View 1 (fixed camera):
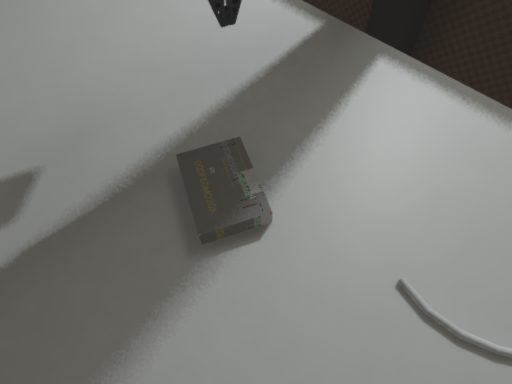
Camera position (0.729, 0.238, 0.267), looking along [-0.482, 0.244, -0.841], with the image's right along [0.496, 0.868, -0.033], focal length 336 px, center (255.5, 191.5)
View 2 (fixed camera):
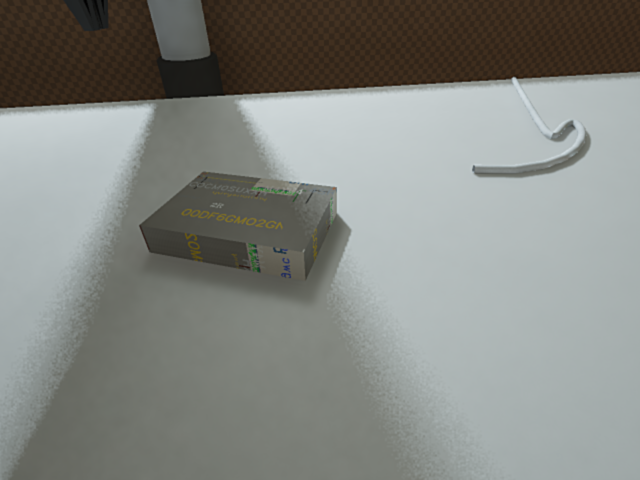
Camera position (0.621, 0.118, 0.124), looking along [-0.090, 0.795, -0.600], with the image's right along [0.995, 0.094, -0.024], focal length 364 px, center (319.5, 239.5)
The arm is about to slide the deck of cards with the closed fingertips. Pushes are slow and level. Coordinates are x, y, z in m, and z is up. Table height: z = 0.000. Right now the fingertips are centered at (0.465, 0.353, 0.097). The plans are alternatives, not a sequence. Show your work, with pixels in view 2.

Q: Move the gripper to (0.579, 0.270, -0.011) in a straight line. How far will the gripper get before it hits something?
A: Path of the gripper's tip: (96, 29) to (276, 267)
Height above the table: 0.097 m to -0.011 m
After 0.131 m, a finger hits the deck of cards at (230, 204).
Answer: About 0.131 m

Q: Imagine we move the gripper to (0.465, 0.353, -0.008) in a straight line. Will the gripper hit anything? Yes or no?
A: Path of the gripper's tip: (96, 29) to (150, 187)
Height above the table: 0.097 m to -0.008 m
After 0.098 m, a finger hits the table at (150, 178).
Answer: Yes
